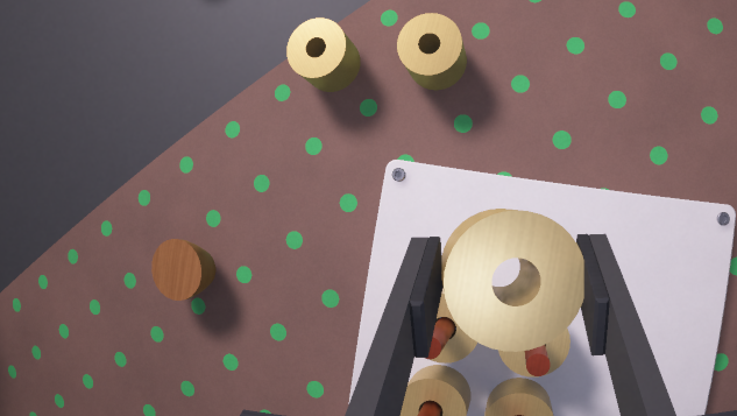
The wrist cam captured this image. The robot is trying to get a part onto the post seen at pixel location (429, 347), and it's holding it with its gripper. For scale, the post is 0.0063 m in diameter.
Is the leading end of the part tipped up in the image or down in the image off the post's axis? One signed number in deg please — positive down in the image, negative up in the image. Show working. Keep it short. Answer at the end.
Leading end at (499, 267)
20 mm back along its center line: (515, 281)
If it were straight, that would be at (496, 274)
The difference has a component of 7.5 px down in the image
At about 6.16 px/mm, that's 7.5 / 6.16 = 1.2 mm
Its rear end leans asin(1.2 / 20) = 3° that way, so its leading end points up in the image
Answer: -3
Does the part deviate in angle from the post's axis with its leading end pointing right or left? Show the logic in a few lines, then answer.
Leading end at (499, 267)
20 mm back along its center line: (515, 281)
If it were straight, that would be at (496, 274)
The difference has a component of 18.6 px right
At about 6.27 px/mm, that's 18.6 / 6.27 = 3.0 mm
Its rear end leans asin(3.0 / 20) = 9° that way, so its leading end points left
Answer: Left
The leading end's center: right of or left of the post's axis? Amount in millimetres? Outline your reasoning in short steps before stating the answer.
Leading end at (499, 267), post at (429, 347)
Gap along the axis ≈ 37.2 mm
Pushed straight on, it lands at (503, 258)
Its miss has a component of 74.2 px right
Scale that way ≈ 3.84 px/mm
Offset = 74.2 / 3.84 = 19.3 mm
Answer: 19.3 mm right
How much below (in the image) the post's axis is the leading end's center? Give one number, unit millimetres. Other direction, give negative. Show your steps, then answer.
Leading end at (499, 267), post at (429, 347)
Gap along the axis ≈ 37.2 mm
Pushed straight on, it lands at (503, 258)
Its miss has a component of 90.1 px up in the image
Scale that way ≈ 3.75 px/mm
Offset = 90.1 / 3.75 = 24.0 mm
Answer: -24.0
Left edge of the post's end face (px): (417, 347)
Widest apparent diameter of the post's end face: 24 px
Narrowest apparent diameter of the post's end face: 23 px
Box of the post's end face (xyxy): [417, 336, 441, 359]
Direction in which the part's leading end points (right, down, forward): [-0.08, 0.16, 0.98]
